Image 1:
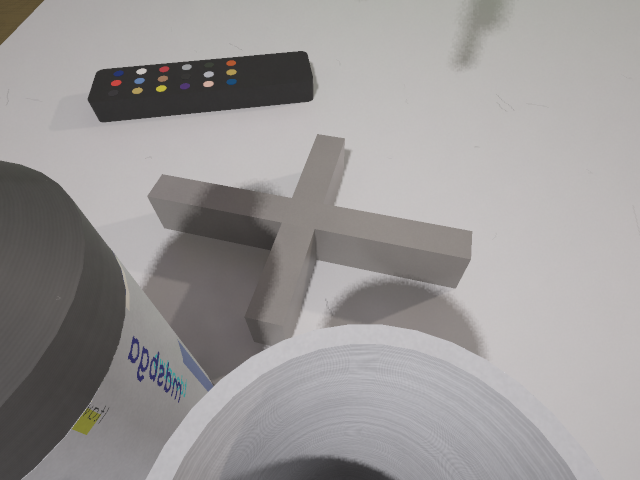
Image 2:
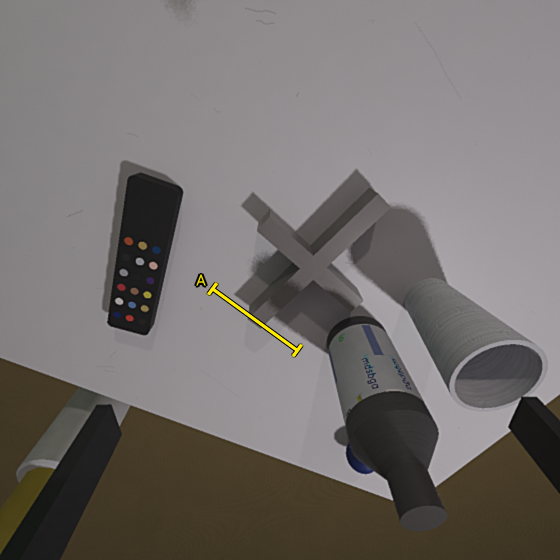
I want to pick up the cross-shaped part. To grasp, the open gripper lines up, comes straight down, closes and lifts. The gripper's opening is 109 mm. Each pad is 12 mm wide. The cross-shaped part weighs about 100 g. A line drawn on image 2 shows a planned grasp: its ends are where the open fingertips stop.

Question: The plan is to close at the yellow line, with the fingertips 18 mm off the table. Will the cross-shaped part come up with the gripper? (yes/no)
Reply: yes
